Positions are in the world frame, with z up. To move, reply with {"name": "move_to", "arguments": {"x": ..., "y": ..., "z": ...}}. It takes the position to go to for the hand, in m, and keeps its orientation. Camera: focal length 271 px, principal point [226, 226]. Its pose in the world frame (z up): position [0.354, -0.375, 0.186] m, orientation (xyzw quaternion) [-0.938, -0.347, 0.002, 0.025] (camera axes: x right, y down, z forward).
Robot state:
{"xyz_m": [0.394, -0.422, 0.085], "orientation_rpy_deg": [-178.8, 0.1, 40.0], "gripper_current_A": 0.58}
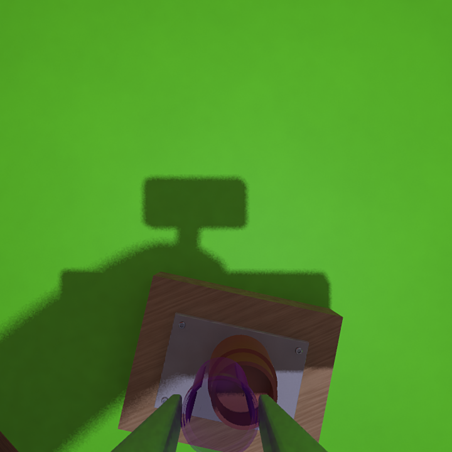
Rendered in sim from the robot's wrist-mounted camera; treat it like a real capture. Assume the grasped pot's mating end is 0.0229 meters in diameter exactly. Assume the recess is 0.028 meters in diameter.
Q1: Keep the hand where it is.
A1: {"name": "move_to", "arguments": {"x": 0.394, "y": -0.422, "z": 0.085}}
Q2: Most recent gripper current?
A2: 0.58 A
